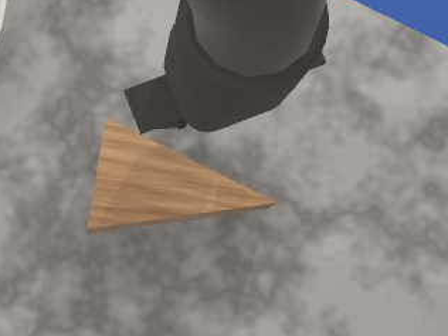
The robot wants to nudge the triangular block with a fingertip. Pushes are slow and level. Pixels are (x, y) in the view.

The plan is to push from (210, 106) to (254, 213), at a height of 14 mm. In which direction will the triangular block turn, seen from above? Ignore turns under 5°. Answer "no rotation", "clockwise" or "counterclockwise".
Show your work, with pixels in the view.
In the view, it goes mostly down.
The center of mass is at (155, 186).
The push's line passes right of the center of mass.
Pushing down, right of the center of mass, turns it clockwise.
Answer: clockwise
